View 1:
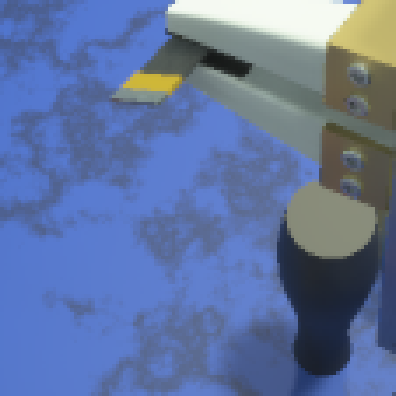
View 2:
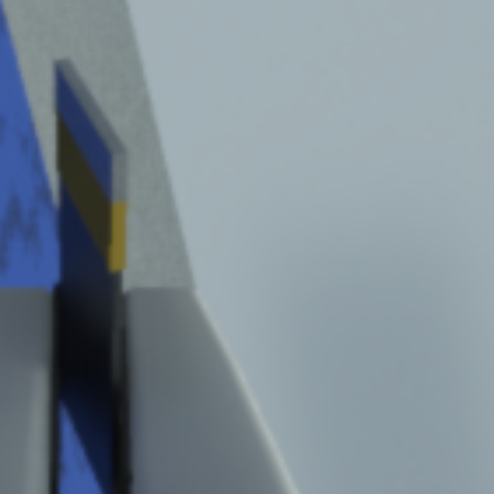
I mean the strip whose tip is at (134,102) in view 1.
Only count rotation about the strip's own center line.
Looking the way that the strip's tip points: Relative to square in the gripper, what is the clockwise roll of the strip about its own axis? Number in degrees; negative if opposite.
18
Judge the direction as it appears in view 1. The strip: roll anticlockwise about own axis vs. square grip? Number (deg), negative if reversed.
18
